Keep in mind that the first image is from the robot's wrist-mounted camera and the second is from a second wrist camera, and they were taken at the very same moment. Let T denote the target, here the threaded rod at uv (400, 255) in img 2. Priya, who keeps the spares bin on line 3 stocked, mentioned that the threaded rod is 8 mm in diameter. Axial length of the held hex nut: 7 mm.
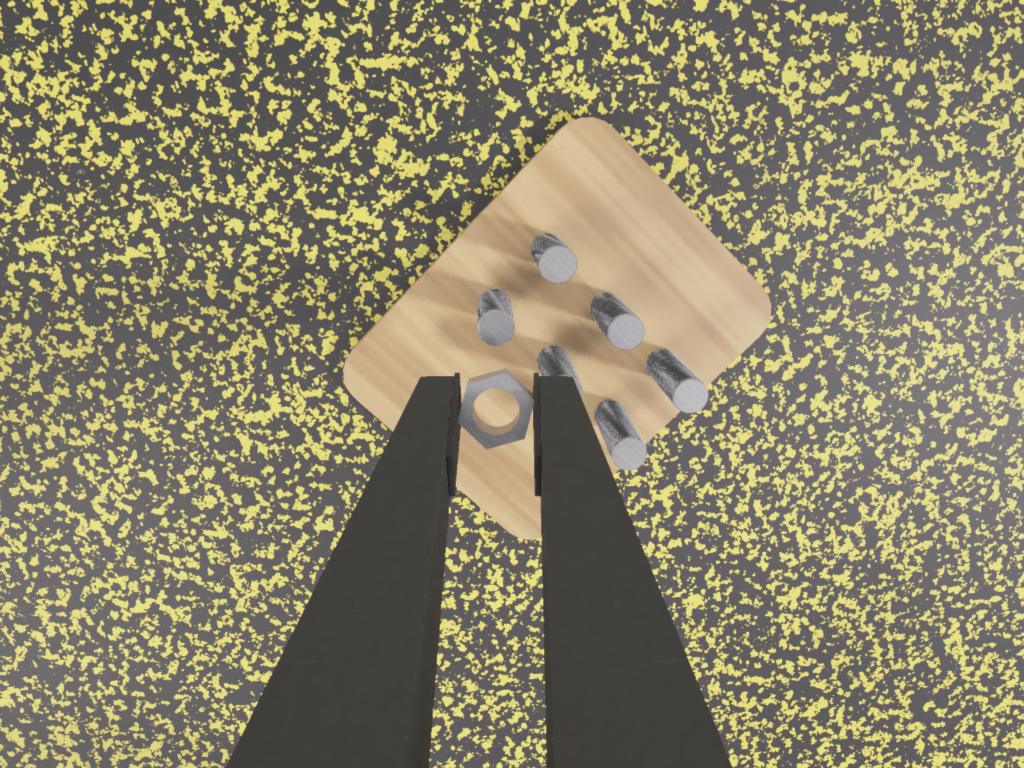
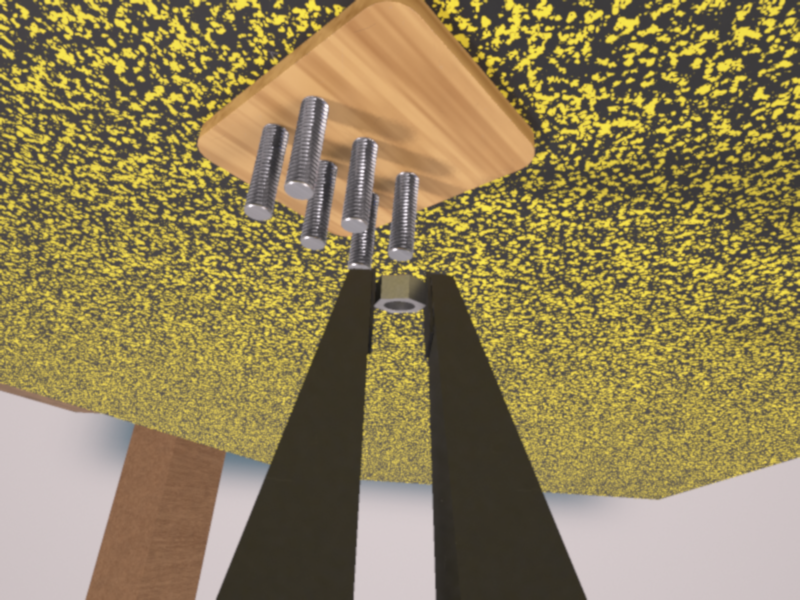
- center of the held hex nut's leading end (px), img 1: (497, 404)
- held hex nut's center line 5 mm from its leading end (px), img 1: (496, 409)
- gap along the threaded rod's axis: 15 mm
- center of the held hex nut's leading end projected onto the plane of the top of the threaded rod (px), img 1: (495, 383)
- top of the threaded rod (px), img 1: (496, 328)
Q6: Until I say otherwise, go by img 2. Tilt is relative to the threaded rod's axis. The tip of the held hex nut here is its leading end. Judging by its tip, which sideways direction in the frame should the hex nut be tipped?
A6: Right
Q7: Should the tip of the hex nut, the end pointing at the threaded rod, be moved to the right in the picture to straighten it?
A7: Yes
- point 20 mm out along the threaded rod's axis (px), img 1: (498, 350)
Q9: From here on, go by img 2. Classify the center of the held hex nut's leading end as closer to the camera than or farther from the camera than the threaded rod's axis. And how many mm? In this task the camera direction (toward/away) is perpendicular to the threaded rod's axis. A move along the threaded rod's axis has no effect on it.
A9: closer, 12 mm
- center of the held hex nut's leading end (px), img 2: (400, 282)
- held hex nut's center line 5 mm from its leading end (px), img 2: (399, 299)
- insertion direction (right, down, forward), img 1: [-0.05, -0.27, 0.96]
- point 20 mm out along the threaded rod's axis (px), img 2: (394, 315)
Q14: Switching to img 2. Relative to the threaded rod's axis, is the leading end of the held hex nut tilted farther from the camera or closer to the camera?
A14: closer
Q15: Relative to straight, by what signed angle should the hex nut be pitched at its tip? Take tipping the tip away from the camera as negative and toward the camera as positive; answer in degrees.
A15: -6°
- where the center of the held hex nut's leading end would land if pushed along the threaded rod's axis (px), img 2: (404, 236)
